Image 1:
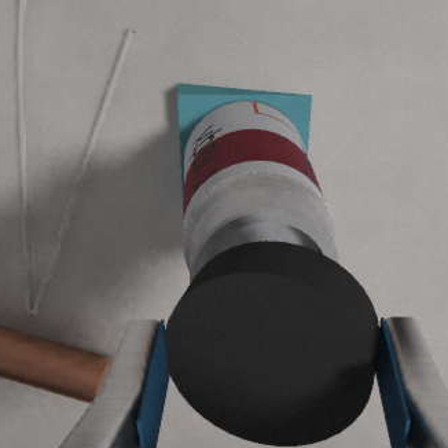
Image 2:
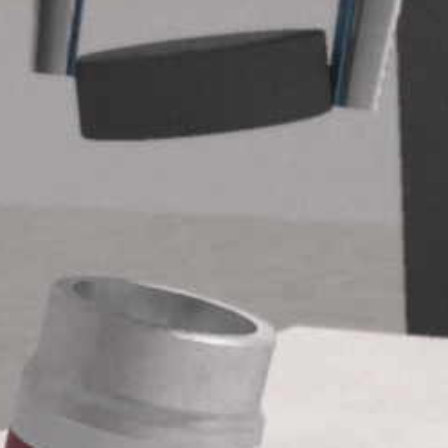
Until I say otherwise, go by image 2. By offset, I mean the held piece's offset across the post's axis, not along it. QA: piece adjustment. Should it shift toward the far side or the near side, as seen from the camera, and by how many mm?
Near side, 8 mm
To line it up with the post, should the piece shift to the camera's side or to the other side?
the camera's side
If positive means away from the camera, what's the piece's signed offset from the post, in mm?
+8 mm
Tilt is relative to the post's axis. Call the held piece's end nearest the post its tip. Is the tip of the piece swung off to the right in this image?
Yes.
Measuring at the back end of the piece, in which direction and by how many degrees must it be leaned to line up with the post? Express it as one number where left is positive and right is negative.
-19°
